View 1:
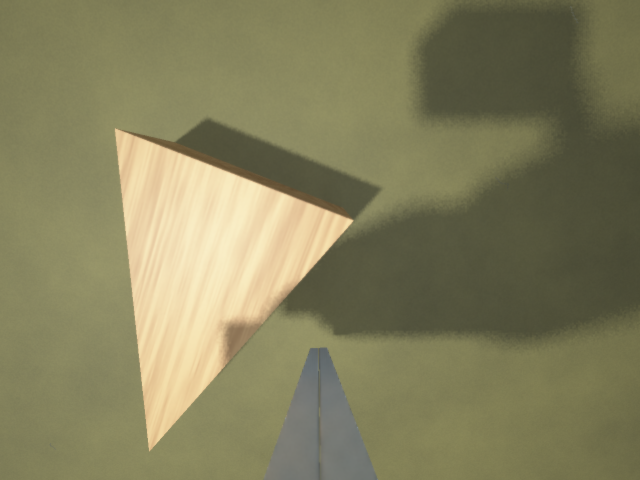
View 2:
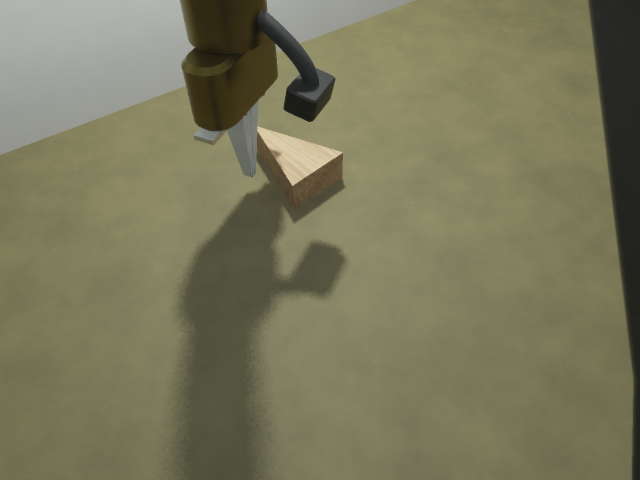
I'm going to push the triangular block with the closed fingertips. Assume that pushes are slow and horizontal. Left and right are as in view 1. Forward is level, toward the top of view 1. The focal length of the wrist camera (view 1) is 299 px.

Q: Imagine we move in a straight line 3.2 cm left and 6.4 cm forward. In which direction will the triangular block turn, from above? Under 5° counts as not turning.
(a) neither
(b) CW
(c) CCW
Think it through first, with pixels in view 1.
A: The push goes from (318, 359) to (224, 191).
In view 1, it goes mostly up.
The center of mass is at (222, 264). Projected to the push's height, it's at (218, 267).
The push's line passes right of the center of mass.
Pushing up, right of the center of mass, turns it counterclockwise.
Answer: c

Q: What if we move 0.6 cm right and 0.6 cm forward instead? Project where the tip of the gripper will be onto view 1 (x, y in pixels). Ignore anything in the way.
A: (334, 345)
